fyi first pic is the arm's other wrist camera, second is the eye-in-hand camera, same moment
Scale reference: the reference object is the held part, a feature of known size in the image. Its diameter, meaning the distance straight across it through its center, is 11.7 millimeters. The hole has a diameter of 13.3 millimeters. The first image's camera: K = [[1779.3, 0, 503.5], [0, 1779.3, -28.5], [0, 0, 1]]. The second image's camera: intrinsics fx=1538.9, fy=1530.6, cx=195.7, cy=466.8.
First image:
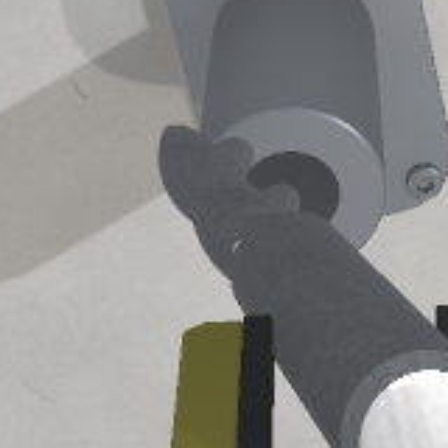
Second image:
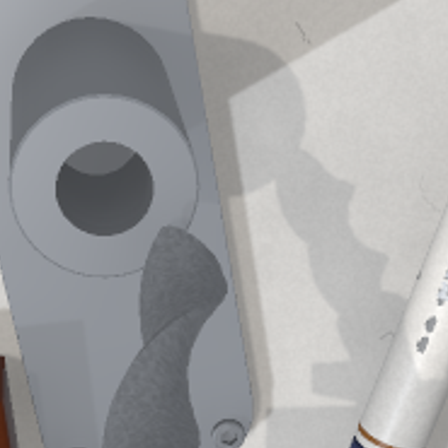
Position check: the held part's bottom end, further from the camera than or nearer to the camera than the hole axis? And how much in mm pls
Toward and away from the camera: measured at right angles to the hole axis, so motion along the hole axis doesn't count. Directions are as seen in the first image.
nearer, 6.9 mm
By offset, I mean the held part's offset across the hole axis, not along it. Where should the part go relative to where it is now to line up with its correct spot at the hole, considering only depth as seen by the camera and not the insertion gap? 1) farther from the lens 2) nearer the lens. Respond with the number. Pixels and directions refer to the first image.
1
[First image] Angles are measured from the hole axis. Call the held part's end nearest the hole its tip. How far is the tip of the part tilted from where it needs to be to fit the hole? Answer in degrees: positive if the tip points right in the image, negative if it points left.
-10°
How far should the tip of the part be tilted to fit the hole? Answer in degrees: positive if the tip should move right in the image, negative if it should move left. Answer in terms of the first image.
+10°
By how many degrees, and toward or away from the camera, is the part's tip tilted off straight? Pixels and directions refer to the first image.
19 degrees, away from the camera.
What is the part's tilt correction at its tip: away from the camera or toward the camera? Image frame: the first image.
The tip needs 19° toward the camera.
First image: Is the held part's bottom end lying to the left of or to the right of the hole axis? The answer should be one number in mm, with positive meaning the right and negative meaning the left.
-12.4
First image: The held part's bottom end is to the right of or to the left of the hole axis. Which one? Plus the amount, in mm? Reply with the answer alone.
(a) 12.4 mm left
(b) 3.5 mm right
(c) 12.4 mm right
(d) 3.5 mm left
a
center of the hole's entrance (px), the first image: (290, 195)
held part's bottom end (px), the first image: (198, 156)
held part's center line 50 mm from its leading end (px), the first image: (267, 241)
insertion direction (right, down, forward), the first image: [-0.10, -0.39, 0.92]
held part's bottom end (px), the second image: (191, 254)
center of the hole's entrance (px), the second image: (104, 189)
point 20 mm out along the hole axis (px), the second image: (112, 239)
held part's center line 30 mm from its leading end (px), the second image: (159, 403)
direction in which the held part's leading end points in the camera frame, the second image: [0.13, -0.71, 0.70]
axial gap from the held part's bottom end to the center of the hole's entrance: 3.4 mm
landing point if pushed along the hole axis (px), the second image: (188, 245)
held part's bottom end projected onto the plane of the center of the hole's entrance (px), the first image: (199, 143)
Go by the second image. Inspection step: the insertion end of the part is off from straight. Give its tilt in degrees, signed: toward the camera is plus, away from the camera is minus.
15°
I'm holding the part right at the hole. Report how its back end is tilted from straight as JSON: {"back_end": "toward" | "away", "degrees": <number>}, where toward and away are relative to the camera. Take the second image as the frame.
{"back_end": "away", "degrees": 15}
